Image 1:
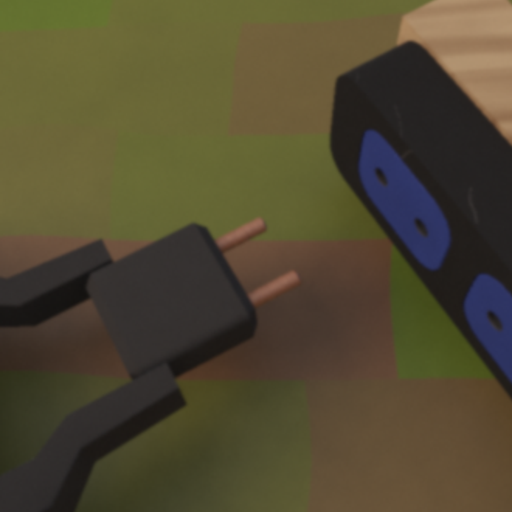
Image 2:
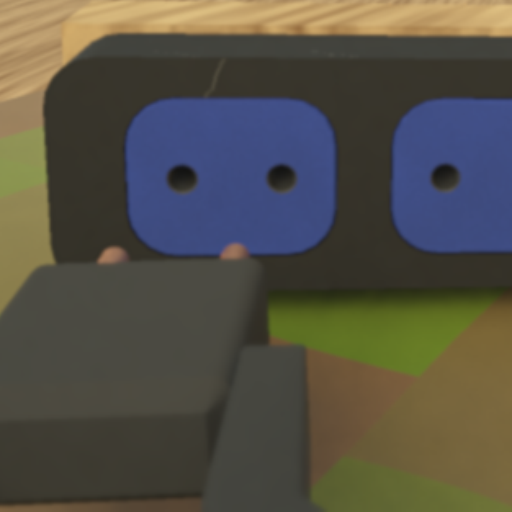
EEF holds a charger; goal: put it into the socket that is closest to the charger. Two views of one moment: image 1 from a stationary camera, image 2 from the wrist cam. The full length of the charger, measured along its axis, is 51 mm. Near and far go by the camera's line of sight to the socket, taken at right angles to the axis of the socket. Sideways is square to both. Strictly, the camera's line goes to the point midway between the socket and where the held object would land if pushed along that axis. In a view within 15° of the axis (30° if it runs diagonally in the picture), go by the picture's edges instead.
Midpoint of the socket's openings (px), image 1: (400, 201)
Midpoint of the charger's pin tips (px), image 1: (280, 249)
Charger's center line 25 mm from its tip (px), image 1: (199, 291)
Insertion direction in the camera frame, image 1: [0.86, -0.47, 0.18]
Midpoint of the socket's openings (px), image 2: (232, 178)
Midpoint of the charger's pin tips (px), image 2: (176, 256)
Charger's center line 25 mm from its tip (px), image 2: (139, 337)
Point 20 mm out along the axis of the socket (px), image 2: (219, 217)
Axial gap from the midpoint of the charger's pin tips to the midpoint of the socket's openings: 0.0361 m
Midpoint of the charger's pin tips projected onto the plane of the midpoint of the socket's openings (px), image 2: (207, 179)
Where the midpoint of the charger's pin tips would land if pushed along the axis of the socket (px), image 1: (390, 189)
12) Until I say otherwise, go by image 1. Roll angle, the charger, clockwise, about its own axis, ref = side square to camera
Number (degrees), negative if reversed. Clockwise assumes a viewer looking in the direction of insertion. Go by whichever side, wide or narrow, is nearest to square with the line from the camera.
-25.7
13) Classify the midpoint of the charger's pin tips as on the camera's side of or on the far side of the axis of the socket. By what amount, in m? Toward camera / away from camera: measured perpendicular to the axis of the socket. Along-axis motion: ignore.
0.0020 m to the far side
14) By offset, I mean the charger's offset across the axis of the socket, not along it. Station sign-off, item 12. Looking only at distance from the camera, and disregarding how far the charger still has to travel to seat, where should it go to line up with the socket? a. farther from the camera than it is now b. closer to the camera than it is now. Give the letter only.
b
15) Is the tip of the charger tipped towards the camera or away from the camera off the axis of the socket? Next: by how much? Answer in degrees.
2.2 degrees towards
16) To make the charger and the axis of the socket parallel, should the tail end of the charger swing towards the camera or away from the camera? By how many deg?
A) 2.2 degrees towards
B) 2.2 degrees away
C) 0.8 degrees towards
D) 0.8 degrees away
A
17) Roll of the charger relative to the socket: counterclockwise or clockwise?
Counterclockwise
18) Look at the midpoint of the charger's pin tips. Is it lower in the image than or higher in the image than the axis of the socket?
Higher
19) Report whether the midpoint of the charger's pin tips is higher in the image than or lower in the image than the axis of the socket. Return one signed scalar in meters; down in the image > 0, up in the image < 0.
-0.0043
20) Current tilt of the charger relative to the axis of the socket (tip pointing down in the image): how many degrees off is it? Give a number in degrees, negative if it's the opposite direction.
1.4
